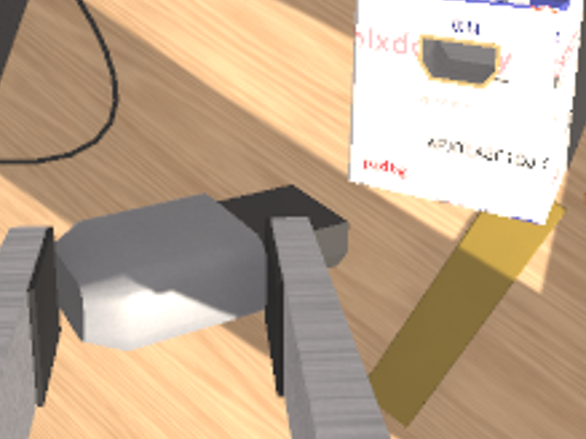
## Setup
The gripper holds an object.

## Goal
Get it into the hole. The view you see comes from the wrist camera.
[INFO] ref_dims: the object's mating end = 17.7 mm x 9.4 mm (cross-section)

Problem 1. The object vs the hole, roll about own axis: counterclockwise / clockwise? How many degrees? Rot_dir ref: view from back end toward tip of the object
counterclockwise, 2 deg
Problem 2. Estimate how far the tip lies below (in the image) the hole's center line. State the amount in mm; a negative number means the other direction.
10.7
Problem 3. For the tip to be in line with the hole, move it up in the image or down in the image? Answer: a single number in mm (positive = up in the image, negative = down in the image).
10.7
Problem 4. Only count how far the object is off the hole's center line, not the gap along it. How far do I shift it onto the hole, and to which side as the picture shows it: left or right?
4.8 mm to the right
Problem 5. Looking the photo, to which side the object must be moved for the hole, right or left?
Right
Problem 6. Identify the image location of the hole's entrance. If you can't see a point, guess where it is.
(457, 61)
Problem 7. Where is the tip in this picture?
(319, 226)
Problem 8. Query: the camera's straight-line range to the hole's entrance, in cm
22.7 cm
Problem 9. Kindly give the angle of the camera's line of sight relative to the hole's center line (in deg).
21 deg
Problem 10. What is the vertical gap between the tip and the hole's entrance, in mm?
78.1 mm
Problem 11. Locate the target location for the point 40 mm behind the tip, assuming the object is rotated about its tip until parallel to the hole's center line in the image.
(211, 344)
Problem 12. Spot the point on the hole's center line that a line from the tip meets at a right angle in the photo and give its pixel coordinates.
(346, 176)
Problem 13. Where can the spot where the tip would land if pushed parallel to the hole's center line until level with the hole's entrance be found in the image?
(436, 99)
